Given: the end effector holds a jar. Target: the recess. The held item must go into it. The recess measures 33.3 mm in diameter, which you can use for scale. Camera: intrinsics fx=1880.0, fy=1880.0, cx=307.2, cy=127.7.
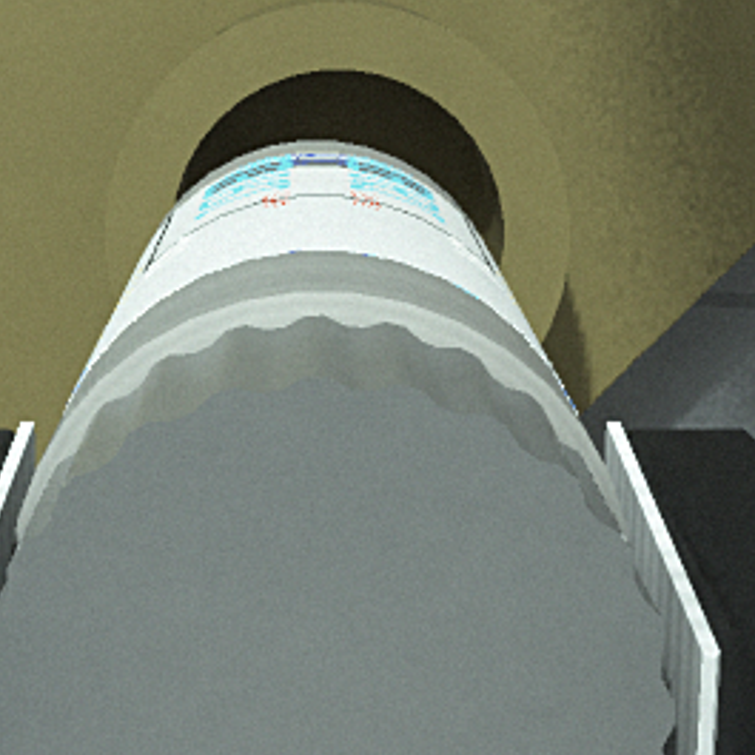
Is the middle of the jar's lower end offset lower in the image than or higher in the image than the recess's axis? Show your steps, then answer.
Leading end at (316, 320), recess at (337, 235)
Gap along the axis ≈ 32.1 mm
Pushed straight in, it lands at (315, 257)
Its miss has a component of 21.8 px toward the bottom of the picture
Scale that way ≈ 9.88 px/mm
Offset = 21.8 / 9.88 = 2.2 mm
=> Lower
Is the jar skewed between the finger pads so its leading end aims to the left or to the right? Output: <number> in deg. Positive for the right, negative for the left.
0
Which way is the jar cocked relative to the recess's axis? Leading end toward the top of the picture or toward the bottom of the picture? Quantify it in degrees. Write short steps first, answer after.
Leading end at (316, 320)
50 mm back along its center line: (319, 505)
If it were straight, that would be at (318, 494)
The difference has a component of 11.0 px toward the bottom of the picture
At about 17.22 px/mm, that's 11.0 / 17.22 = 0.6 mm
Its back end leans asin(0.6 / 50) = 1° that way, so its leading end points toward the top of the picture
=> Up, 1°
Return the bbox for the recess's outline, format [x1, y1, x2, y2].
[172, 70, 502, 397]
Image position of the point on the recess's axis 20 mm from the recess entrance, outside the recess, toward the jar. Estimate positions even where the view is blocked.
(340, 269)
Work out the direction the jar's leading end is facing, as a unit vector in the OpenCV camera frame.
[0.00, -0.11, 0.99]
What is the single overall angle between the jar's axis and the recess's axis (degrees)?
1°
